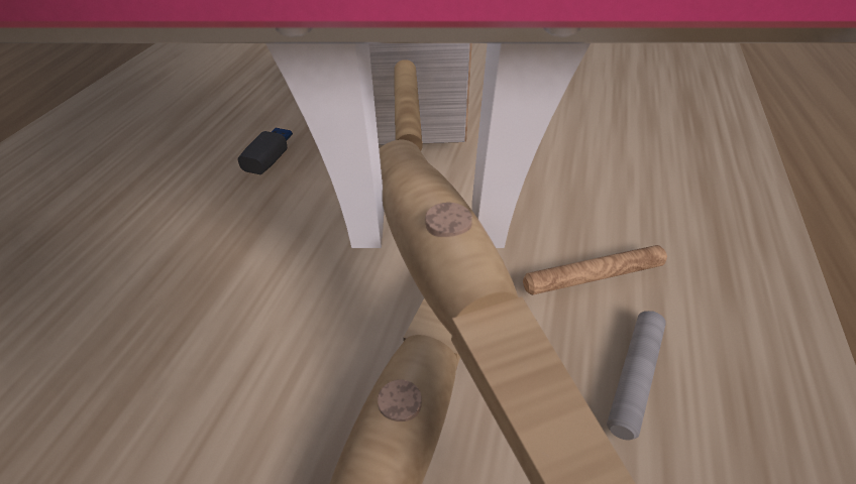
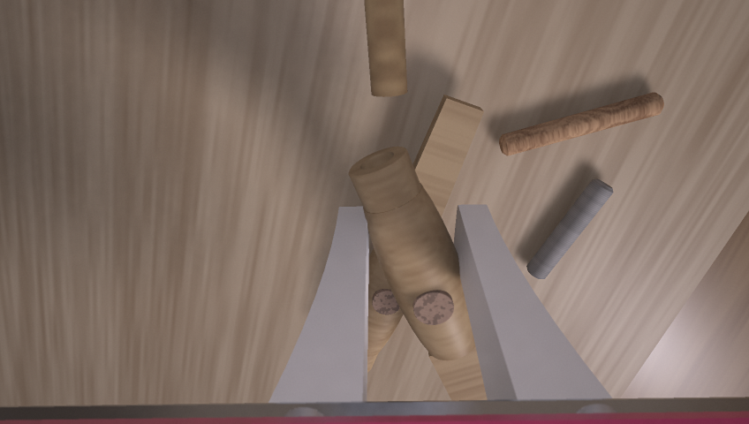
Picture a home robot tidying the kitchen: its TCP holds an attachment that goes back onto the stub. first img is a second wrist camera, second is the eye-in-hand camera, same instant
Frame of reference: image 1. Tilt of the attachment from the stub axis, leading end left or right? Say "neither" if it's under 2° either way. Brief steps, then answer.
Leading end at [396, 162]
50 mm back along its center line: [480, 307]
If it were straight, that would be at [398, 322]
The difference has a component of 82.0 px right
At about 5.38 px/mm, that's 82.0 / 5.38 = 15.2 mm
Its tail end leans asin(15.2 / 50) = 18° that way, so its leading end points left
Final answer: Left
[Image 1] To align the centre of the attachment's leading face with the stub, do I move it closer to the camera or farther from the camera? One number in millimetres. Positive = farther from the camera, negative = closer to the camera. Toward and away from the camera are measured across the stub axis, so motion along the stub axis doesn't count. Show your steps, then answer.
Image 1: leading end at [396, 162], stub at [408, 145]
Image 2: leading end at [377, 160], stub at [389, 93]
Let g be the gap along the axis, d the offset away from image 1's camera, and s the offset to the right in image 1
s ≈ -3.6 mm
In image 1 it looks 4.0 mm out along the axis: 0.55 g + 0.83 d + 0.02 s = 4.0
In image 2 it looks 13.7 mm out along the axis: 0.98 g - 0.19 d = 13.7
Solving: g = 13.2 mm, d = -3.9 mm
Final answer: +3.9
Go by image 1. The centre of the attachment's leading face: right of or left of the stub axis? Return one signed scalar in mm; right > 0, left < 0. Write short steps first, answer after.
Leading end at [396, 162], stub at [408, 145]
Gap along the axis ≈ 13.2 mm
Pushed straight on, it lands at [395, 134]
Its miss has a component of 13.0 px left
Scale that way ≈ 3.65 px/mm
Offset = 13.0 / 3.65 = 3.6 mm
Final answer: -3.6
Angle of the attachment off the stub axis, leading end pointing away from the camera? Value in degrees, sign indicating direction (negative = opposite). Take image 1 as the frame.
0
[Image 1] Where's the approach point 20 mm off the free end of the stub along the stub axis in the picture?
[411, 191]
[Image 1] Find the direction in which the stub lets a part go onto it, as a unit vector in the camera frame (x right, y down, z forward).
[-0.06, -0.70, 0.72]
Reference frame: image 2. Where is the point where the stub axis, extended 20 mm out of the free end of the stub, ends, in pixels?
[394, 181]
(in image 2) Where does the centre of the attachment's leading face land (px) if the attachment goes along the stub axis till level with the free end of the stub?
[372, 98]
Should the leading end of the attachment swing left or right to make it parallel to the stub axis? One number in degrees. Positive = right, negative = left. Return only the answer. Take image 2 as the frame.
+18
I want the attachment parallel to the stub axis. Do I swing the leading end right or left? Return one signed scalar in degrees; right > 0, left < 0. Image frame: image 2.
+18
